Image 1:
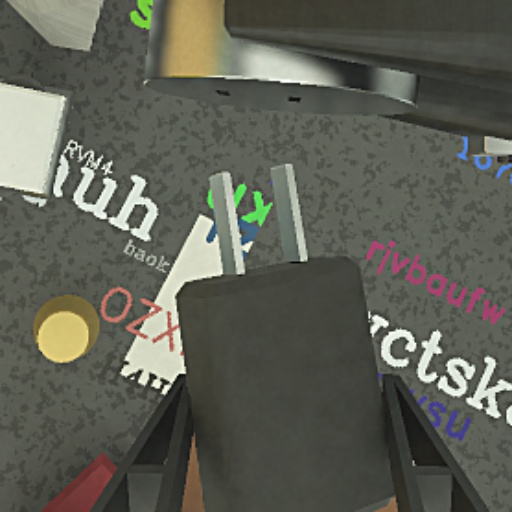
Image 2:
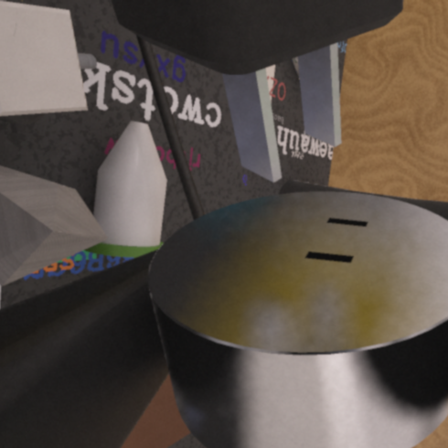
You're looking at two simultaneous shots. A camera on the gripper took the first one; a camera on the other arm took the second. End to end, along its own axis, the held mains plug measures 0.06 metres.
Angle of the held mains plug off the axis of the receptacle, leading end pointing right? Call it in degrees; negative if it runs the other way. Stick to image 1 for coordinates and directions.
-14
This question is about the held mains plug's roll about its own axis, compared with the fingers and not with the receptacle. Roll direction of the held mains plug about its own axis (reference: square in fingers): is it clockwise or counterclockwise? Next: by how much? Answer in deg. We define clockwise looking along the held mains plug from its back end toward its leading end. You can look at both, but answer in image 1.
Clockwise, 28 deg
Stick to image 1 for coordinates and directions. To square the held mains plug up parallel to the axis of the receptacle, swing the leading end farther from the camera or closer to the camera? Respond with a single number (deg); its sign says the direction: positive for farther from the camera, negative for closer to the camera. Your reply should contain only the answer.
-2
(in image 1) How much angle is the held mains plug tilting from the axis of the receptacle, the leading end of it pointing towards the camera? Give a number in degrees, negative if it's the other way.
-2
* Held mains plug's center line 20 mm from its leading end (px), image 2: (277, 13)
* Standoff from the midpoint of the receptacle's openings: 12.9 mm
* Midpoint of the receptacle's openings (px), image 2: (339, 238)
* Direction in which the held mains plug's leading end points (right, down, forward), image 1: [-0.16, -0.98, 0.15]
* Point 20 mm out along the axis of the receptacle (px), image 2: (338, 114)
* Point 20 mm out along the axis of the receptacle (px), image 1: (248, 209)
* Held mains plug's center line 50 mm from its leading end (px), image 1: (294, 453)
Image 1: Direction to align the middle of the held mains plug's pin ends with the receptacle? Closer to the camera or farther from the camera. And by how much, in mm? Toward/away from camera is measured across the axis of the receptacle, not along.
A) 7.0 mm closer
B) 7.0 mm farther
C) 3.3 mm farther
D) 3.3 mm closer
A
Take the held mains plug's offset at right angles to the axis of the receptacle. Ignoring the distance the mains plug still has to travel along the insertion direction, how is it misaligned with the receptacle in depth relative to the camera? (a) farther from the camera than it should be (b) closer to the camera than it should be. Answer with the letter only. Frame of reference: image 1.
a
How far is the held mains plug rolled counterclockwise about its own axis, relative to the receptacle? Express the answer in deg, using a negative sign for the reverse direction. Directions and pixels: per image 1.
-28
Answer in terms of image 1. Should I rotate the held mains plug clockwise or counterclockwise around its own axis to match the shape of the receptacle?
Counterclockwise
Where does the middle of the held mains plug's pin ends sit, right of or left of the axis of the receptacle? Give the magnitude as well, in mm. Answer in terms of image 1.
Left, 0.3 mm
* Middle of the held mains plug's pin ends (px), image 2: (294, 156)
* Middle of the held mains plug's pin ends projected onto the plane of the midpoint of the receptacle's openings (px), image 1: (257, 100)
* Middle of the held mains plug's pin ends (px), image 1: (250, 169)
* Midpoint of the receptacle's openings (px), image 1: (258, 96)
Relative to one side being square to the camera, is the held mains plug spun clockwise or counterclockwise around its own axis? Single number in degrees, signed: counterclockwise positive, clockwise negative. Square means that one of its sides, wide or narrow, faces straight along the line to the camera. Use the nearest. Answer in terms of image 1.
-25
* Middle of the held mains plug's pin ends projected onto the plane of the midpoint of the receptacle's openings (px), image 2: (298, 232)
